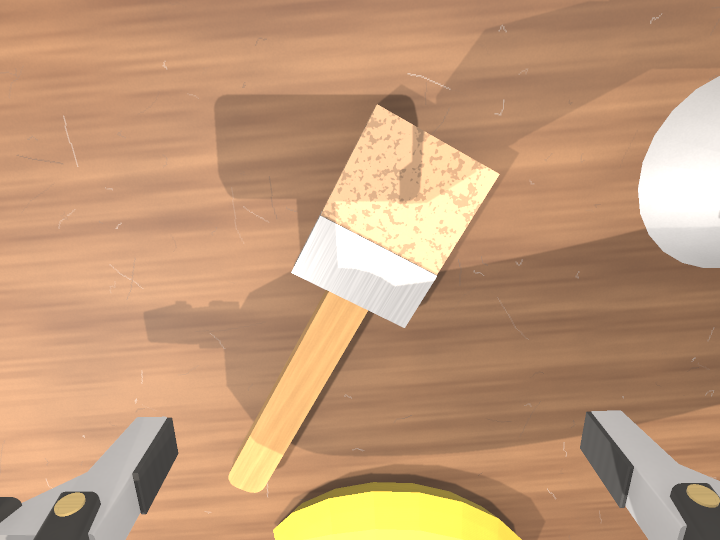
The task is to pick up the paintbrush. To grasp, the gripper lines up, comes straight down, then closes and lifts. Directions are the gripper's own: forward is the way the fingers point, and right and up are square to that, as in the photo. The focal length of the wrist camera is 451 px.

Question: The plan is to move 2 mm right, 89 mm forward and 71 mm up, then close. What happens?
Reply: A finger catches its edge, and pushes it aside.

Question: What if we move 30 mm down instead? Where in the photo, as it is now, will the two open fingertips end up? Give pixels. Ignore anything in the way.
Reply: (192, 533) and (564, 528)

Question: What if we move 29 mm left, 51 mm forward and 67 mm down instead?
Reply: (175, 489) and (419, 486)

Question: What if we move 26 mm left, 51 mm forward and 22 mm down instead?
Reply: (165, 391) and (431, 388)

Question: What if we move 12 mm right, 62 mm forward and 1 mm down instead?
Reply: (275, 322) and (536, 319)

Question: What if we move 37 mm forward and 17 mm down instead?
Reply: (227, 400) and (520, 396)

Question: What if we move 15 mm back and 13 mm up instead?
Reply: (135, 434) and (630, 427)

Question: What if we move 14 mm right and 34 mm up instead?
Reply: (218, 298) and (673, 292)

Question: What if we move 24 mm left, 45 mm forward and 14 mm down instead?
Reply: (162, 380) and (442, 377)
